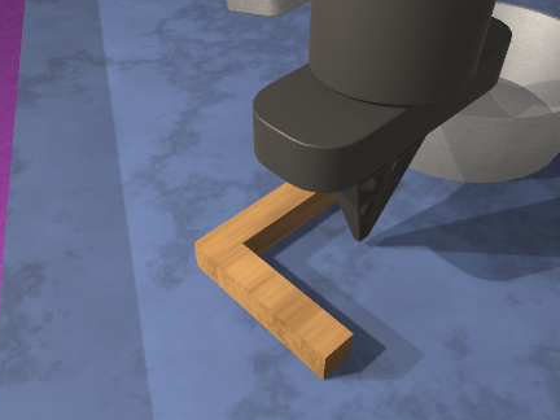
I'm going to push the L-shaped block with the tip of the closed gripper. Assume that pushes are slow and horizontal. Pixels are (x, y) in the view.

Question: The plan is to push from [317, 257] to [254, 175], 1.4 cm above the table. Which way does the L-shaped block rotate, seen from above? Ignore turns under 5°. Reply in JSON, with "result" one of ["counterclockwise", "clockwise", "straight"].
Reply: {"result": "counterclockwise"}

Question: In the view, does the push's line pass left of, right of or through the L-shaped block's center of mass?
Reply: Right of it

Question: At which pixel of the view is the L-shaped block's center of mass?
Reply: [278, 250]

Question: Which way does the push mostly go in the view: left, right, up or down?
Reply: up
